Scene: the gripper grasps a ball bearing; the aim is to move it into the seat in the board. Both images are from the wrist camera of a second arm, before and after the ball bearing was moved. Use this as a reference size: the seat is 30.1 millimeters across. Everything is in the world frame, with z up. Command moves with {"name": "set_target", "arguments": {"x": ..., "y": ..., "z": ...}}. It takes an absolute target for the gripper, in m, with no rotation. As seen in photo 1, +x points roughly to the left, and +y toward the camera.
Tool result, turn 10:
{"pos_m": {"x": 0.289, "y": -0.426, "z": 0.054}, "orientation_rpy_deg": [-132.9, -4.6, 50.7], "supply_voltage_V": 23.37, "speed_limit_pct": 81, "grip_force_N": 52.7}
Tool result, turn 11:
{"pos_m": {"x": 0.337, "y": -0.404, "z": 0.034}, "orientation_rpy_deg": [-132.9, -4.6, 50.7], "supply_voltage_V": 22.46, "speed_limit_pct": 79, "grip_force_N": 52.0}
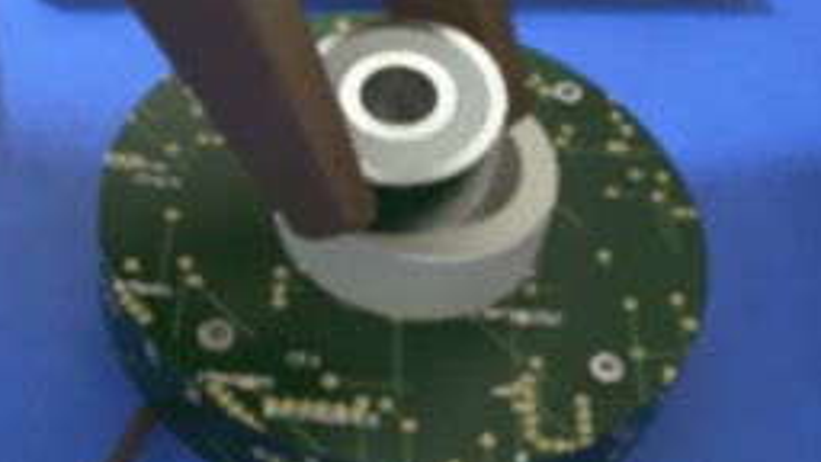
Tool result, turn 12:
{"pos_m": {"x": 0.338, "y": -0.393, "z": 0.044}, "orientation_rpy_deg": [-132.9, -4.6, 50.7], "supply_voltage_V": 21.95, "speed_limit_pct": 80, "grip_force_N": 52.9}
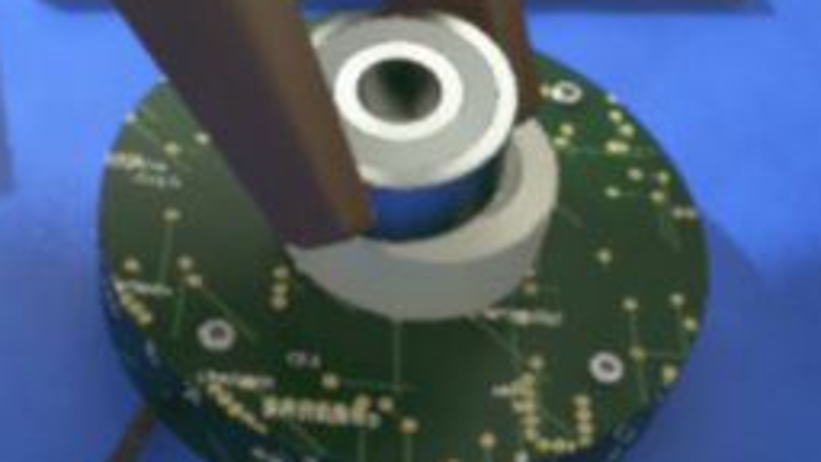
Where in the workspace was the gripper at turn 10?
{"x": 0.289, "y": -0.426, "z": 0.054}
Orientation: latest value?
[-132.9, -4.6, 50.7]
